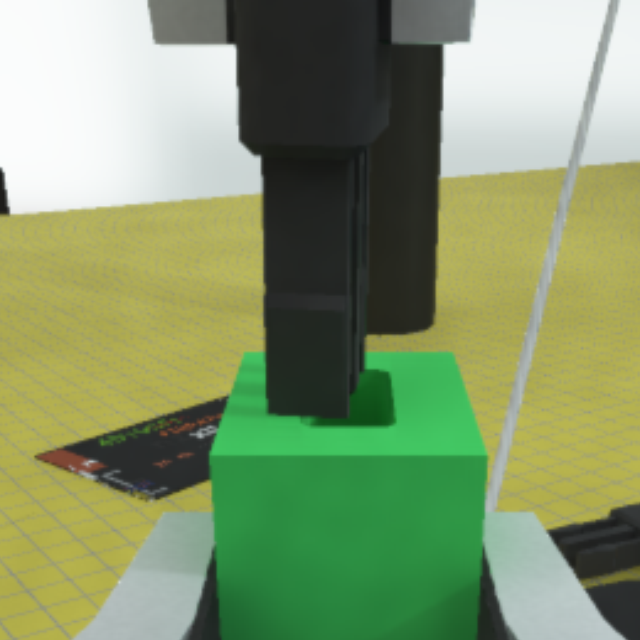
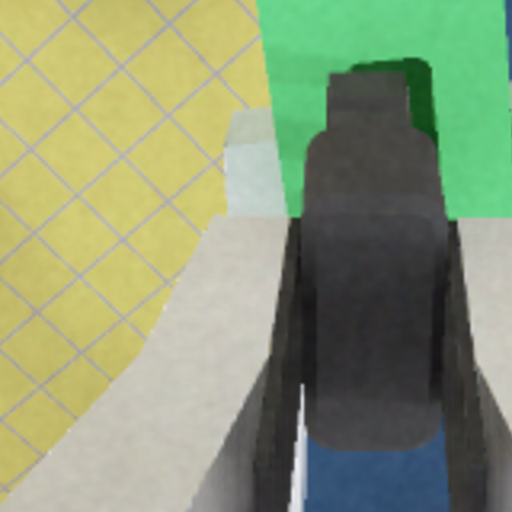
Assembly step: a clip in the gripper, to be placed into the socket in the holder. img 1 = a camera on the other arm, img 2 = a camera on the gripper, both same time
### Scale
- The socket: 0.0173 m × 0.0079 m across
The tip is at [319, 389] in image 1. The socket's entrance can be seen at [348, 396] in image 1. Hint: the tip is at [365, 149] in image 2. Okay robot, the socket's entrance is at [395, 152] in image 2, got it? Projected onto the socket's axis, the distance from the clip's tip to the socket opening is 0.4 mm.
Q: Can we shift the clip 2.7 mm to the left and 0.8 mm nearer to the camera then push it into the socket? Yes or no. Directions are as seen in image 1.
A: No. That move goes the wrong way. Twist the clip 6.7 degrees anticlockwise, as seen from its back end. Move the clip 2.7 mm to the right and 0.8 mm nearer to the camera. Then guide it straight in.
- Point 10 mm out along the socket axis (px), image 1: [348, 282]
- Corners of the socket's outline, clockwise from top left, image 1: [307, 369], [389, 369], [396, 427], [300, 427]
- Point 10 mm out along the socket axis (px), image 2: [397, 193]
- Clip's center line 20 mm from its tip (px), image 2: [369, 243]
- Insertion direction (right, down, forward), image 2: [0.01, -0.47, 0.88]
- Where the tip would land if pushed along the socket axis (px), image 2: [365, 148]
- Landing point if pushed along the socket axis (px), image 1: [319, 393]
